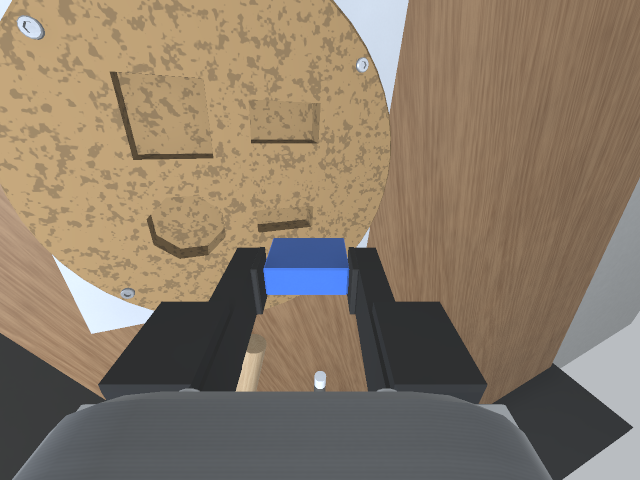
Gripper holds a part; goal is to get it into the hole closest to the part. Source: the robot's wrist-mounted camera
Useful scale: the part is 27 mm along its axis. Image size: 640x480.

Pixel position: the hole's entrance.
(286, 219)

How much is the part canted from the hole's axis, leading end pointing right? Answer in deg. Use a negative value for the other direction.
21

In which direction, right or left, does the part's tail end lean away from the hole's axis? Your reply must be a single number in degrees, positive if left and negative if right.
21

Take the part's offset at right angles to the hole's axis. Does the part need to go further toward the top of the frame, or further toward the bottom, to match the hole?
Further toward the bottom

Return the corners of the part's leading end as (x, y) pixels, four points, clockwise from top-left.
(274, 238), (342, 238), (341, 259), (276, 259)

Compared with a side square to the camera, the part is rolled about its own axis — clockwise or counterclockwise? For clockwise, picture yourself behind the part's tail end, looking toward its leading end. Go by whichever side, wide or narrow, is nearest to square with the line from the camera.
Counterclockwise

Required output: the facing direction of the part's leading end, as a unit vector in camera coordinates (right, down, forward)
[0.00, -0.47, 0.88]

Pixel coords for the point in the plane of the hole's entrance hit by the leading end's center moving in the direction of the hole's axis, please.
(287, 215)

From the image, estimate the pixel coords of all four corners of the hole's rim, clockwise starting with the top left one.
(256, 210), (313, 205), (312, 226), (258, 232)

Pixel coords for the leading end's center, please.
(308, 249)
